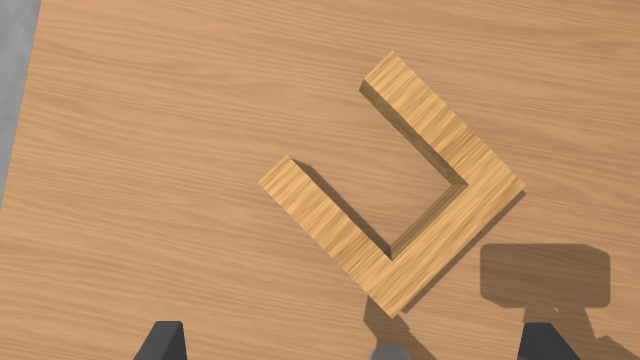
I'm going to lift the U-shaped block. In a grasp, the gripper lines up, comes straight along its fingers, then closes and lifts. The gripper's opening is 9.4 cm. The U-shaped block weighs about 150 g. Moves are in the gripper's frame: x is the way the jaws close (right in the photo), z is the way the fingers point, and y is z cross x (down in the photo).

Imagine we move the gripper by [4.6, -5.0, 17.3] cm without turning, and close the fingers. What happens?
It's held firmly, and lifts cleanly.
